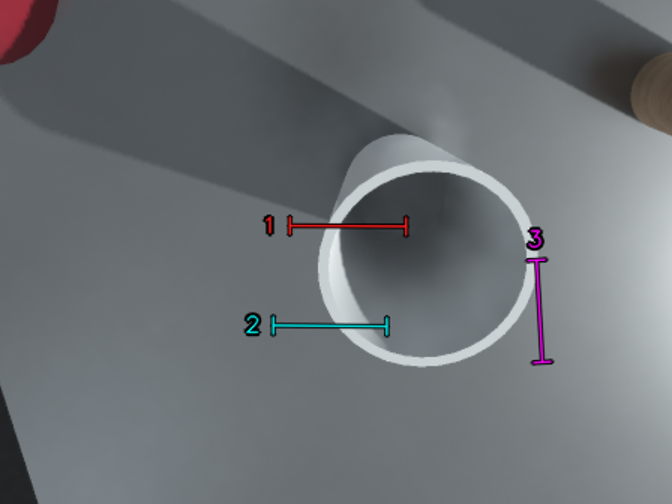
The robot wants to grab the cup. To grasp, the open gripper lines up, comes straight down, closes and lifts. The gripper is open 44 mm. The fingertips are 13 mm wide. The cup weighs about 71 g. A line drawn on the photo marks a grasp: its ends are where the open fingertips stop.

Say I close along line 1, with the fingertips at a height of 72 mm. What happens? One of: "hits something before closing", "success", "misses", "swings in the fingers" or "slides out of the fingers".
success
